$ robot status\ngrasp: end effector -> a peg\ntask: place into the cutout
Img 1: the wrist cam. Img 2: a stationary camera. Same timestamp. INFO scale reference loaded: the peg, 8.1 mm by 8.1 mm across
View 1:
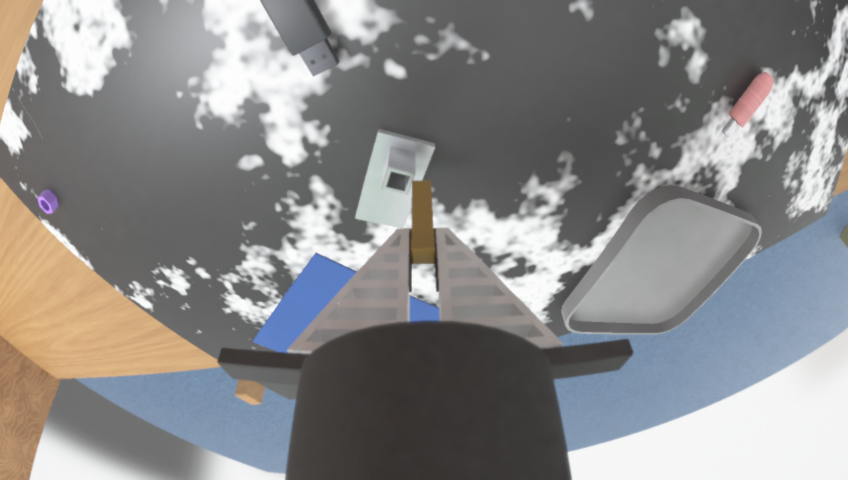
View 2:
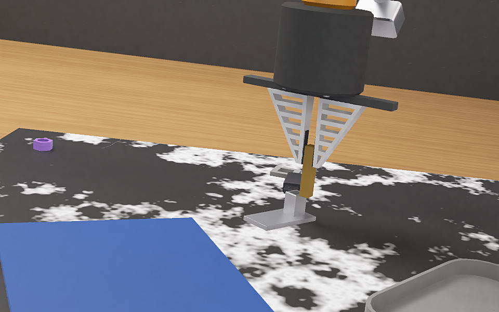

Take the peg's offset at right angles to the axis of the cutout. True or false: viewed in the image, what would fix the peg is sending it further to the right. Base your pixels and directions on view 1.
False
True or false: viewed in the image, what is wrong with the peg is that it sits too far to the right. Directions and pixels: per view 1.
True
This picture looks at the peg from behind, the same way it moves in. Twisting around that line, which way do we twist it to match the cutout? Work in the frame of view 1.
Clockwise.
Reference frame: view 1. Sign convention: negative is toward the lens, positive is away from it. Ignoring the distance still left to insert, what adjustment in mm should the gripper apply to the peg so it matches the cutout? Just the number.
-2.7
